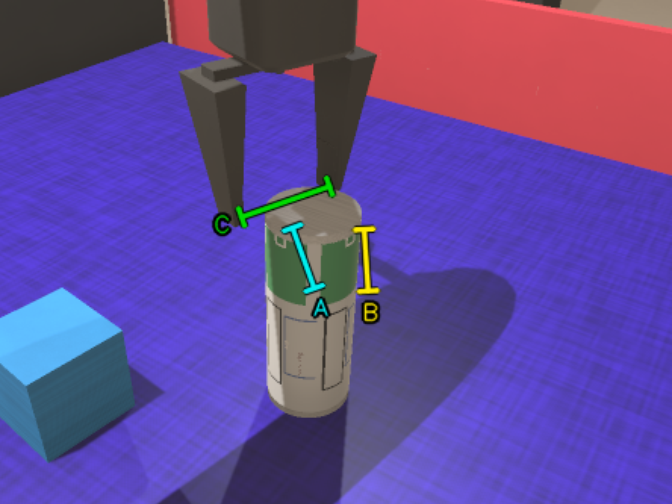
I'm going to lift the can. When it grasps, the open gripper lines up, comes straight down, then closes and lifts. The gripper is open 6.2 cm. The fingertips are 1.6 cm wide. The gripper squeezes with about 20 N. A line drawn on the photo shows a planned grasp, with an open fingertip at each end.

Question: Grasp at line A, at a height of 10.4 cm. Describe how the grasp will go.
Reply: It's held firmly, and lifts cleanly.
